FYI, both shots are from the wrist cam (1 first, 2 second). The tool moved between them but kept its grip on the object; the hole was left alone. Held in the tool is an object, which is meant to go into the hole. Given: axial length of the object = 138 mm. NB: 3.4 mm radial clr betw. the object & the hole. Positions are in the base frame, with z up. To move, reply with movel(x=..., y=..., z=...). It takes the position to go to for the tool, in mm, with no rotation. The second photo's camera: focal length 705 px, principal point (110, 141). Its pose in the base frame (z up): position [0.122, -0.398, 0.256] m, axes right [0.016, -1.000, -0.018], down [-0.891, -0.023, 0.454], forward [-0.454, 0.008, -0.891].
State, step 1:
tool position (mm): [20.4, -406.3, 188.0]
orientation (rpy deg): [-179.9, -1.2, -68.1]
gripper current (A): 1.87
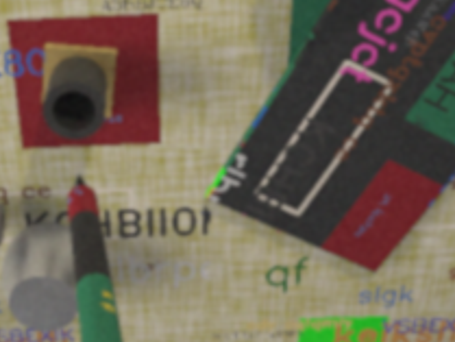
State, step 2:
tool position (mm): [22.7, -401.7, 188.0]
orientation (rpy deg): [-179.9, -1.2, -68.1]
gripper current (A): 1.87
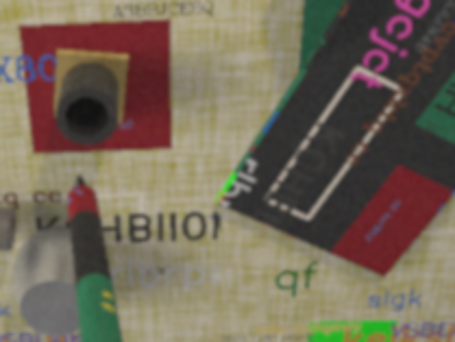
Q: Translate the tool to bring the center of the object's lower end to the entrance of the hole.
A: movel(x=23.3, y=-402.3, z=147.9)
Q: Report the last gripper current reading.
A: 1.87 A
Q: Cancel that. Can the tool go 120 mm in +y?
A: movel(x=22.7, y=-281.7, z=188.0)
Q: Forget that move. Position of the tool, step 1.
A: [20.4, -406.3, 188.0]
